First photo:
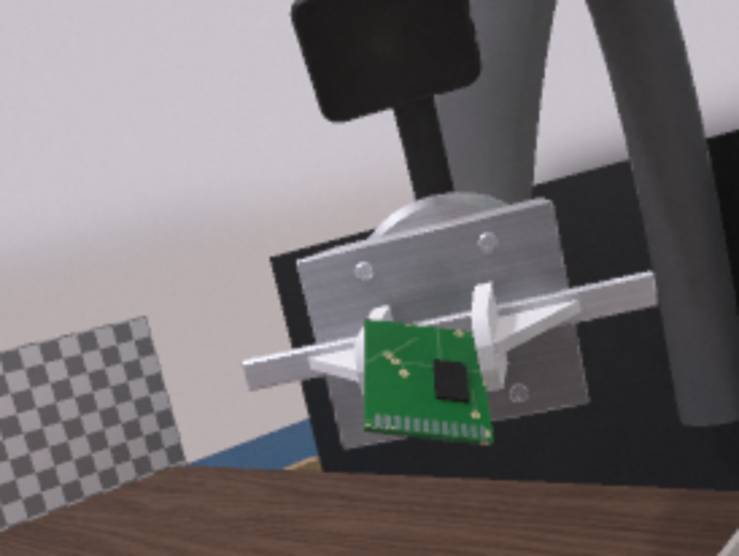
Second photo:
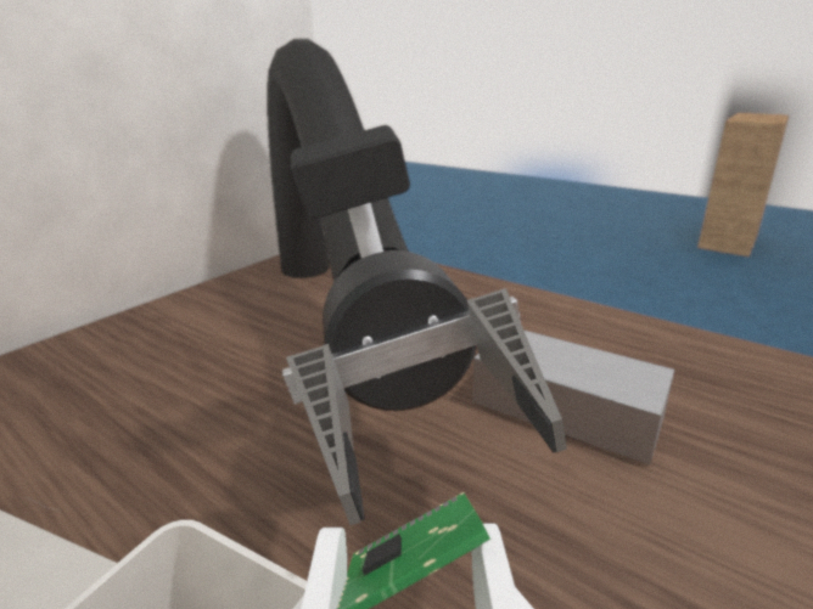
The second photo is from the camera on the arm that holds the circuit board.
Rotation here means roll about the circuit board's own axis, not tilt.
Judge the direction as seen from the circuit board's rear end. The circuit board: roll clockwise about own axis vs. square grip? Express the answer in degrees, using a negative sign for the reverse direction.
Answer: -26
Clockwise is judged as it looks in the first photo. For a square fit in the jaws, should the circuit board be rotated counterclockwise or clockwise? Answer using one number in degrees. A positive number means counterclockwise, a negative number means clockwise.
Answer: 26
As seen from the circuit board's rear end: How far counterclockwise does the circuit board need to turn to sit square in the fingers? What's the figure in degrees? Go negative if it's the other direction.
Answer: -26
